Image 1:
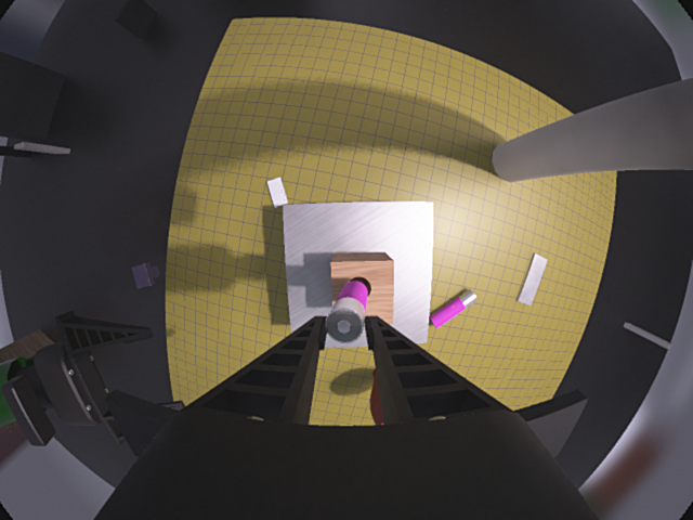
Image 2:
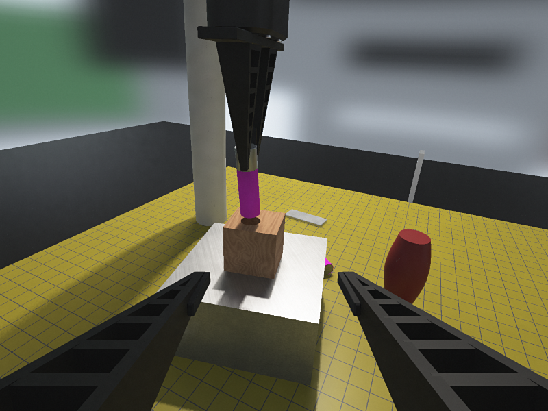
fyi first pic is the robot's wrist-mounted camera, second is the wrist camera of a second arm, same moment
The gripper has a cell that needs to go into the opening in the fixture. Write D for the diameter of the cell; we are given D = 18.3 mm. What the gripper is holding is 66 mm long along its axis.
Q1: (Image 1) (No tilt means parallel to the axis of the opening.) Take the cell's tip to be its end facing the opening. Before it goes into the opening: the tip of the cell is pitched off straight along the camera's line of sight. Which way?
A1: Away from the lens
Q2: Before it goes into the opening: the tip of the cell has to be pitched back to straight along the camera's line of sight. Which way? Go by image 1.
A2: Toward the lens
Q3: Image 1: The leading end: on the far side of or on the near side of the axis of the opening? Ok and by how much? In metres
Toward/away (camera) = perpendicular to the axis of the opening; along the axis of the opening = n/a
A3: far side, 0.0001 m
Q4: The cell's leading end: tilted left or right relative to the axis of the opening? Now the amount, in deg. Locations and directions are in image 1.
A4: right, 5.8°
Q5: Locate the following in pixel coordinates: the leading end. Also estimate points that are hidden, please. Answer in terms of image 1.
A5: [354, 293]
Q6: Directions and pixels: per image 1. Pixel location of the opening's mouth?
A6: [358, 288]
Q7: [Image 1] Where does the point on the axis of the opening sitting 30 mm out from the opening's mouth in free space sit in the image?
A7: [360, 301]
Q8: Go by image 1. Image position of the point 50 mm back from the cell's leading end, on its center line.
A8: [347, 316]
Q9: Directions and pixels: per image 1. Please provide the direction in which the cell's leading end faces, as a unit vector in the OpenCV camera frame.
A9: [0.11, -0.12, 0.99]
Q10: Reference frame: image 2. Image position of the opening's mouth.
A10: [250, 220]
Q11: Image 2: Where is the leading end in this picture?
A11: [250, 213]
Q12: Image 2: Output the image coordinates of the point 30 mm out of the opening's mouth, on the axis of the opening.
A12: [251, 191]
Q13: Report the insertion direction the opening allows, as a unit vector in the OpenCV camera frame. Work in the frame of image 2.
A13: [-0.04, 0.91, 0.41]
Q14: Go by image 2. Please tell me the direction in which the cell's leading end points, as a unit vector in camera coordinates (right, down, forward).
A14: [0.03, 0.87, 0.50]
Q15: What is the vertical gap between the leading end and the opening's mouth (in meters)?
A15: 0.0095 m
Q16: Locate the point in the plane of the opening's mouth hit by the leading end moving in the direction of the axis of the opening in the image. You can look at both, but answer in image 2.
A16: [250, 222]
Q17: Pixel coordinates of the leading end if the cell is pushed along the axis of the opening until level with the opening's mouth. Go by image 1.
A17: [354, 289]
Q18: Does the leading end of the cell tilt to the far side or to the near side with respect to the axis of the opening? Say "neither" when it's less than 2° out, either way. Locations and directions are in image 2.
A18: far side
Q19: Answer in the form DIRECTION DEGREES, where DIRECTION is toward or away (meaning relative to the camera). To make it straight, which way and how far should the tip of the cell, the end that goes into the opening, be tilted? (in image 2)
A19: toward 5.3
